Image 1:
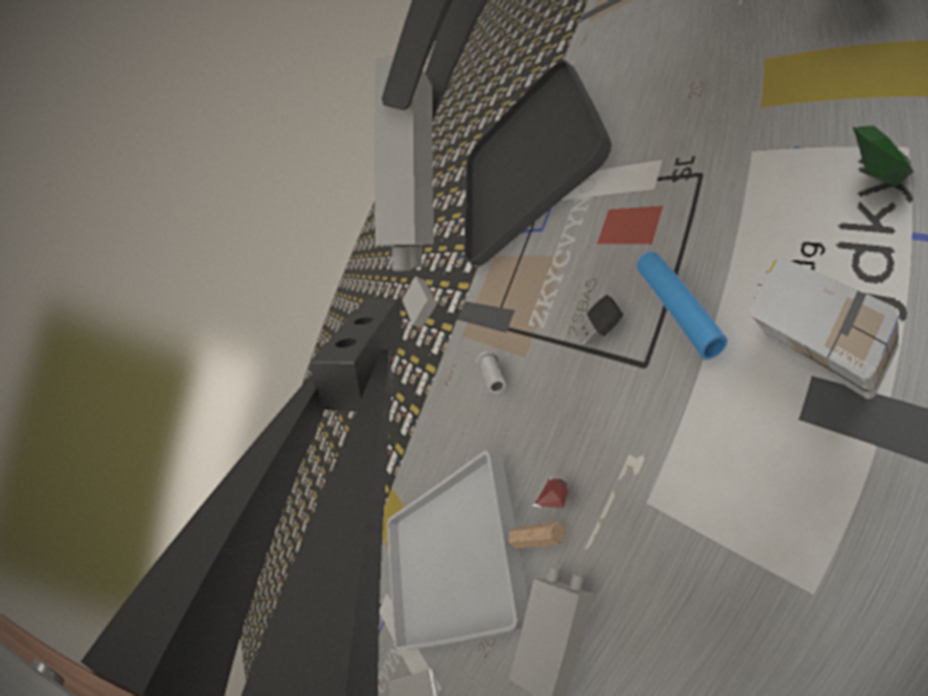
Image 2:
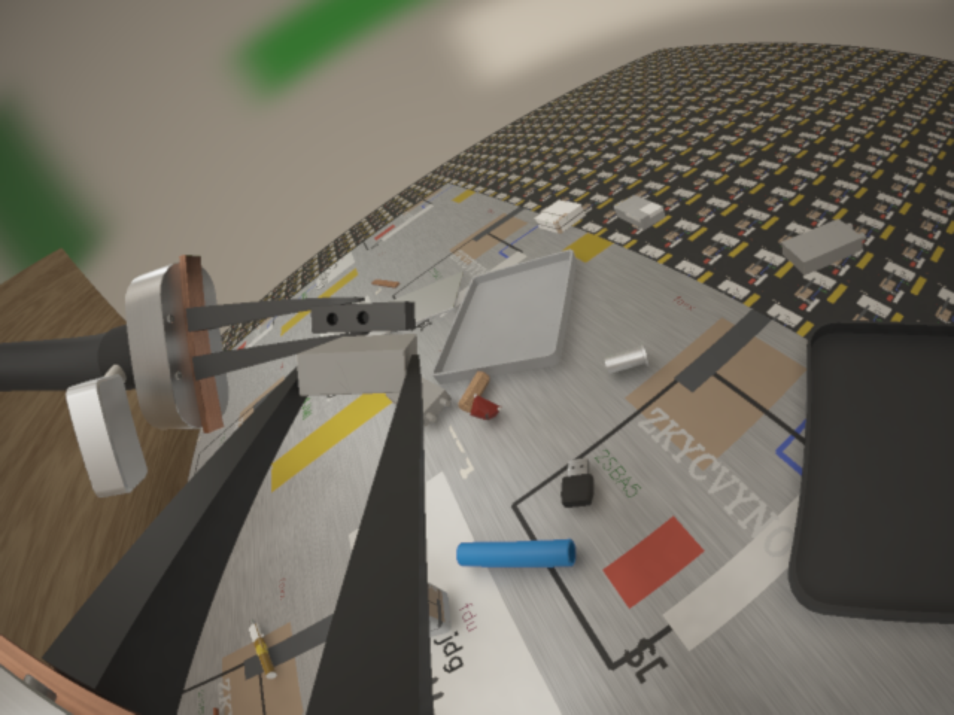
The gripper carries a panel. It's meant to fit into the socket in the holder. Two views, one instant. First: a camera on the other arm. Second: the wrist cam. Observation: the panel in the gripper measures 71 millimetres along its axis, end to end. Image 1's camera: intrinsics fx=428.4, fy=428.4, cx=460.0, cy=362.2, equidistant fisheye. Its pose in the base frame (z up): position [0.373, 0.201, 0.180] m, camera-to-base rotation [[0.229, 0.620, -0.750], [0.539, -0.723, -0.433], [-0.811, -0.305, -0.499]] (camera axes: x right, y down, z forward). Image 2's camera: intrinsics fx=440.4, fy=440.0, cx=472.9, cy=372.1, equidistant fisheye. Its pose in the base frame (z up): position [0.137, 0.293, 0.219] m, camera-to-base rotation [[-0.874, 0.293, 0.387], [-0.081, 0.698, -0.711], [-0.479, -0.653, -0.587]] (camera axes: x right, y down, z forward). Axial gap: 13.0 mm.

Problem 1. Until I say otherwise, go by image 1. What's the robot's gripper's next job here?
Tilt the panel's rear end 5° to the left and 12° toward the viewer, pivoting on its tip. Shift the panel 19.7 mm to the left and 17.2 mm toward the viewer. Then guide it straight in.
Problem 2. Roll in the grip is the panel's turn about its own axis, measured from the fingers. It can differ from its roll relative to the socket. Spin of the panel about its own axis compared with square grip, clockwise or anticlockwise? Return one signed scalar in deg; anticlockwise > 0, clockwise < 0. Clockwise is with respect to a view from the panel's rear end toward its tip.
0
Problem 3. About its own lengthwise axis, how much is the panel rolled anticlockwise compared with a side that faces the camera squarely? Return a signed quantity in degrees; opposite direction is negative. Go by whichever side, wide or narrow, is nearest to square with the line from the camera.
-14
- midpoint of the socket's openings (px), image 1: (354, 331)
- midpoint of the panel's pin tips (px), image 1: (408, 268)
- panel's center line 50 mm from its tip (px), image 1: (406, 125)
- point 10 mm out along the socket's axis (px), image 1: (350, 301)
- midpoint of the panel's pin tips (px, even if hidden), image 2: (382, 347)
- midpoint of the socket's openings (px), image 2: (347, 318)
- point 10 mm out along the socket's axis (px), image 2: (338, 319)
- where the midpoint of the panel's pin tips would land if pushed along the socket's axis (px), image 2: (392, 344)
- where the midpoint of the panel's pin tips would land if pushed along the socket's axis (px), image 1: (411, 304)
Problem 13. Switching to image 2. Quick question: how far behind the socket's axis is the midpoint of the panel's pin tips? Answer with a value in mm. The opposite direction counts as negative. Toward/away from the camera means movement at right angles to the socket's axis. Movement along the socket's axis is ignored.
-20.7
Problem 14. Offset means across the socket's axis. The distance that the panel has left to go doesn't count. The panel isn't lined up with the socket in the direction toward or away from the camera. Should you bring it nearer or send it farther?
Farther
